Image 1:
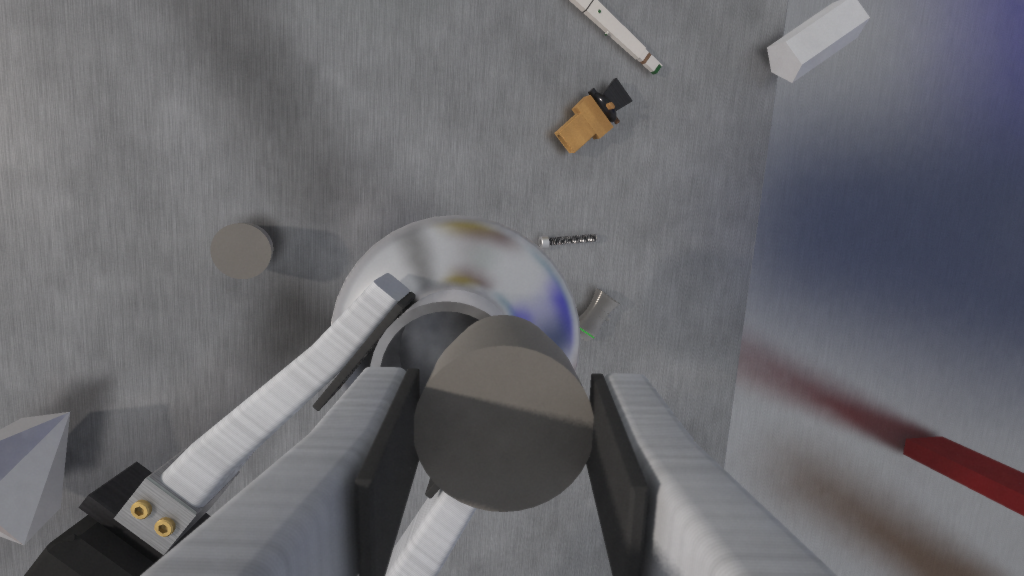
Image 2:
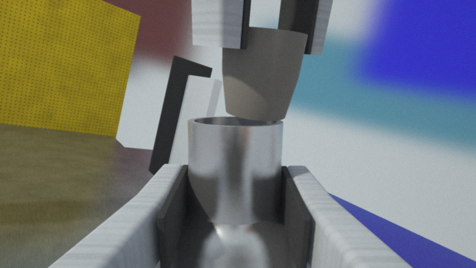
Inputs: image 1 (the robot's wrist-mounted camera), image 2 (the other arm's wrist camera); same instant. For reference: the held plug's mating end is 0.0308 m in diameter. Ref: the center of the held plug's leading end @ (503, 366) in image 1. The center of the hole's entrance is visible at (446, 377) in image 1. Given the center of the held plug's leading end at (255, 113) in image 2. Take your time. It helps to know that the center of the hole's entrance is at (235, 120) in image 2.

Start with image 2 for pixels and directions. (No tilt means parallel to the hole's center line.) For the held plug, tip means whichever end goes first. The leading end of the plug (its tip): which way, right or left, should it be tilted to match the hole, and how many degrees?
Right, 4.8°

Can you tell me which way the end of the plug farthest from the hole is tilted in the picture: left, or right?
Right

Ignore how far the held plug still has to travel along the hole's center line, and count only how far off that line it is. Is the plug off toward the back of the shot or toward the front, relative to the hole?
Toward the back

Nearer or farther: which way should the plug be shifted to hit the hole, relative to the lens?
Nearer

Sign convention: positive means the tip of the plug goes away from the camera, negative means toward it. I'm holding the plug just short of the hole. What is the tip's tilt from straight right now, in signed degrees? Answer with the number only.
7.8

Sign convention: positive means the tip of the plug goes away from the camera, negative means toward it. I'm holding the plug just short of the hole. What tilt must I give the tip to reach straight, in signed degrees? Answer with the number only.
-7.8
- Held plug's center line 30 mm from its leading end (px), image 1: (503, 426)
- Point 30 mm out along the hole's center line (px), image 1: (436, 415)
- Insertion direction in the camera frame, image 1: [-0.05, -0.08, 1.00]
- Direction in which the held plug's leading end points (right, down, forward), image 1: [-0.02, -0.24, 0.97]
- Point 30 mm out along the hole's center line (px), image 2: (236, 38)
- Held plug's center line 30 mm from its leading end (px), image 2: (264, 37)
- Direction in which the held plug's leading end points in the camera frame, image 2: [-0.09, 0.95, 0.29]
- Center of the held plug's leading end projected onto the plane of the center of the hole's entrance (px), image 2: (255, 118)
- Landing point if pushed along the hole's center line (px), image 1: (502, 364)

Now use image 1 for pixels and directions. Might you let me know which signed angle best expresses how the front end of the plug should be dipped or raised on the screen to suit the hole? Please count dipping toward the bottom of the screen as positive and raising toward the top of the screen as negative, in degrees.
+9.0°
